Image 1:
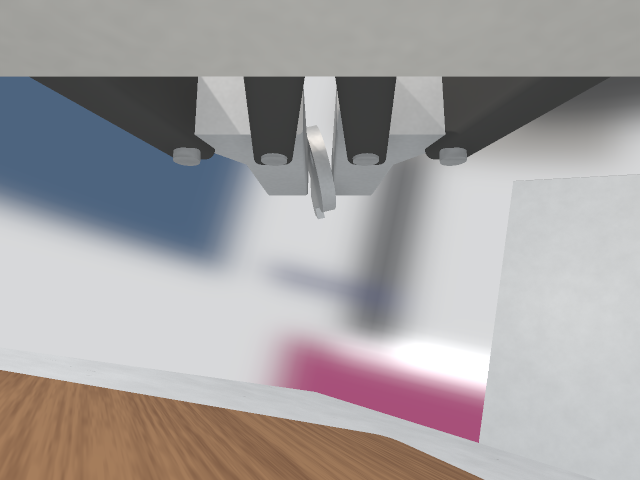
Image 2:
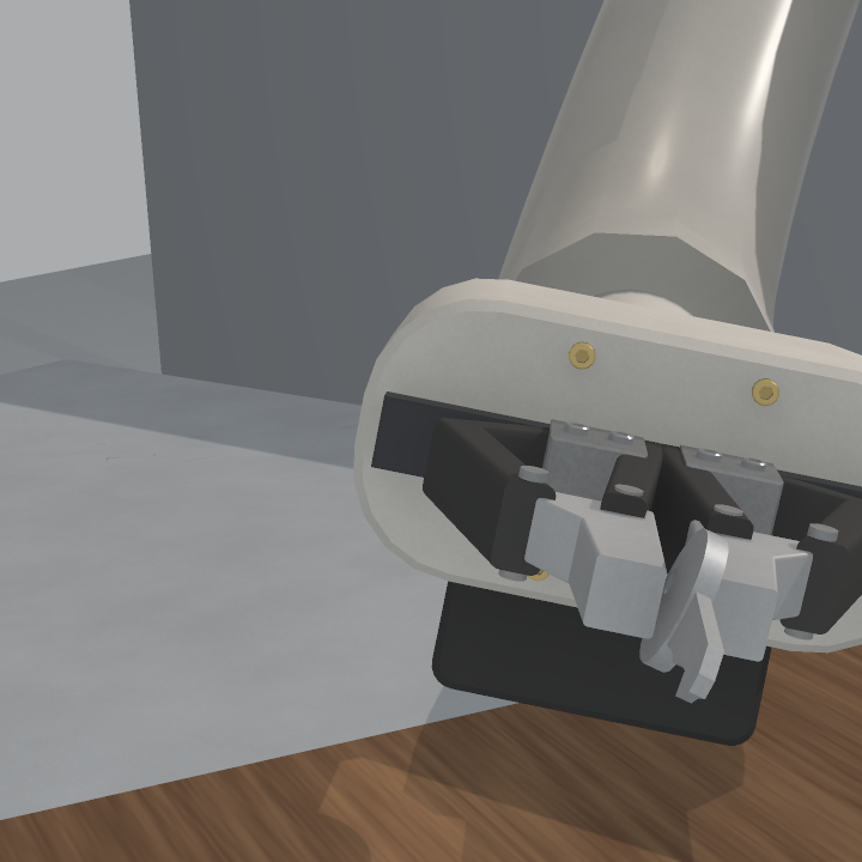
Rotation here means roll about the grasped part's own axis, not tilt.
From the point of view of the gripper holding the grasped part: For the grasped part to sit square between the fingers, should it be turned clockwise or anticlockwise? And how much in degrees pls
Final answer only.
Clockwise, 15°

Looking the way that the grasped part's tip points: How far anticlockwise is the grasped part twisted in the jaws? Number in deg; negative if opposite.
15

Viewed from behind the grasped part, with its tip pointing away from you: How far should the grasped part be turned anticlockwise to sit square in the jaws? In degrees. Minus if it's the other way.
-15

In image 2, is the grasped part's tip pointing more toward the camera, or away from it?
Toward
